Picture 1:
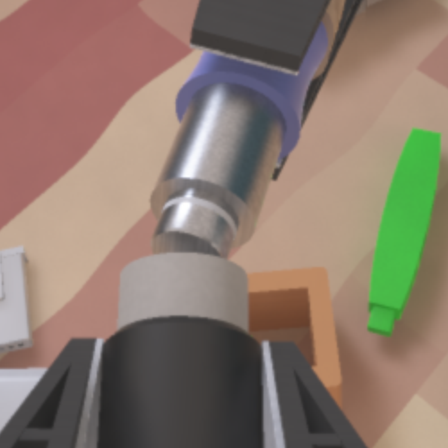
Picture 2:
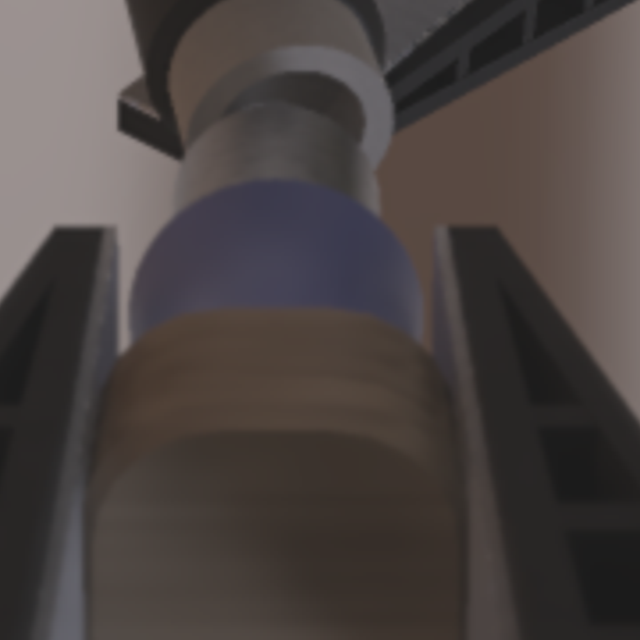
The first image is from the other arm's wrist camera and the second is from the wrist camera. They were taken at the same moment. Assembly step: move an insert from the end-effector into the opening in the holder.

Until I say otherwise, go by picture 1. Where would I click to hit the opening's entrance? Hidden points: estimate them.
[183, 278]
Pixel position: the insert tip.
[186, 255]
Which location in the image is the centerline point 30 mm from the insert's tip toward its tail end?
[251, 80]
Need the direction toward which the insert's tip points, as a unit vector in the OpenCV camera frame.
[-0.29, 0.66, -0.69]
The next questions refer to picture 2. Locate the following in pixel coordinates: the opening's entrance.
[290, 133]
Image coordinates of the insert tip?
[275, 164]
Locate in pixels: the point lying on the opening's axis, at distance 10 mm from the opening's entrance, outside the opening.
[322, 229]
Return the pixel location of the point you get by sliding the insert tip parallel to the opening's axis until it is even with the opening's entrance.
[265, 131]
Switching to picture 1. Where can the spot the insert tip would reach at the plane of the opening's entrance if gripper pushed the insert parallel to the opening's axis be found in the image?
[186, 284]
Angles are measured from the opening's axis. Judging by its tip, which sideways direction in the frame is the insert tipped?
Left
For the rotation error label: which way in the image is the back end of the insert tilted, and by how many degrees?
Right, 16.0°
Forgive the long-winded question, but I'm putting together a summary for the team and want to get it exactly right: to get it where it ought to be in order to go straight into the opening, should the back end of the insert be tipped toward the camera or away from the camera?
Toward
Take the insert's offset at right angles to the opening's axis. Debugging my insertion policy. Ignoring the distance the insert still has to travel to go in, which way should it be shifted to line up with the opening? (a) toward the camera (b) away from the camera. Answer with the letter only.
a
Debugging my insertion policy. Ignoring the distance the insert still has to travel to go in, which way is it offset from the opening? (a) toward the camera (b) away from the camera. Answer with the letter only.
b
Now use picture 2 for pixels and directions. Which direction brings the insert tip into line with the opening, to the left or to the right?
right
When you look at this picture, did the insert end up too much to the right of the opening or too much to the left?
left
